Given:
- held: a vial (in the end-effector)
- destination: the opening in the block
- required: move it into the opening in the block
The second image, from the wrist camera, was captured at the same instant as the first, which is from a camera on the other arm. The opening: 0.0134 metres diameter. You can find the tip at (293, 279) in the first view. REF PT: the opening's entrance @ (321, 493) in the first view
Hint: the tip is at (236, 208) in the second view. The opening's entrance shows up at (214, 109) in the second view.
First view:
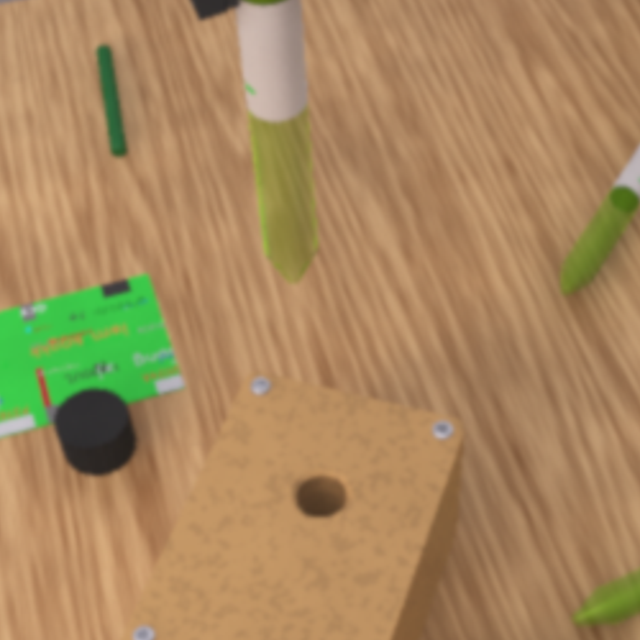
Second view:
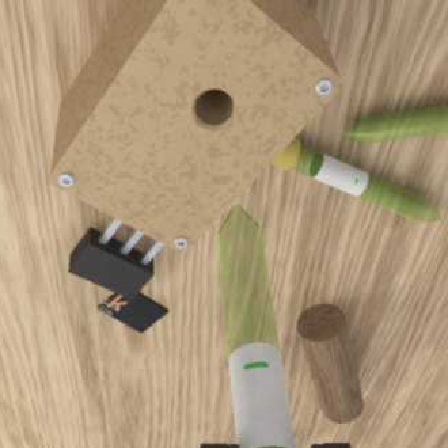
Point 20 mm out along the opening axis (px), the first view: (317, 447)
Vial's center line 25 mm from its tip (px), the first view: (286, 196)
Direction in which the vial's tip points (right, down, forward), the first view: [0.05, 0.50, 0.86]
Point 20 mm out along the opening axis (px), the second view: (219, 142)
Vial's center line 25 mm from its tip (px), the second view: (244, 277)
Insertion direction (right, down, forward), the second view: [-0.08, -0.78, 0.62]
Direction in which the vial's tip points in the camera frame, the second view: [-0.07, -0.80, 0.59]
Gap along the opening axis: 68.4 mm
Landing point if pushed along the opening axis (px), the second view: (216, 78)
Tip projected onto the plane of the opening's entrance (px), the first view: (310, 461)
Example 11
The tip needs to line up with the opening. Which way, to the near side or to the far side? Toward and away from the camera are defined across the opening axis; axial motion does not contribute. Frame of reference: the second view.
Far side
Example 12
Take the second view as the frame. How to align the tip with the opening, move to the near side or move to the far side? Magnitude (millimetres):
Far side, 10.7 mm
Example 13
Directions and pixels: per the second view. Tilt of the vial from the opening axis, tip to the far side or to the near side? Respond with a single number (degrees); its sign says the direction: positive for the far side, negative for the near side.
-2
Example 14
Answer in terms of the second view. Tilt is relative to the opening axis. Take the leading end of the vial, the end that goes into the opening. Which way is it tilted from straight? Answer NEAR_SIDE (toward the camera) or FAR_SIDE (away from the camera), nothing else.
NEAR_SIDE
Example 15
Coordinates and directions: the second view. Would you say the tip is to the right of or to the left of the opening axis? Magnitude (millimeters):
Right, 2.2 mm
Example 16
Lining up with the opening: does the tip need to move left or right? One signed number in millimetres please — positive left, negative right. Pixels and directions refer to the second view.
2.2
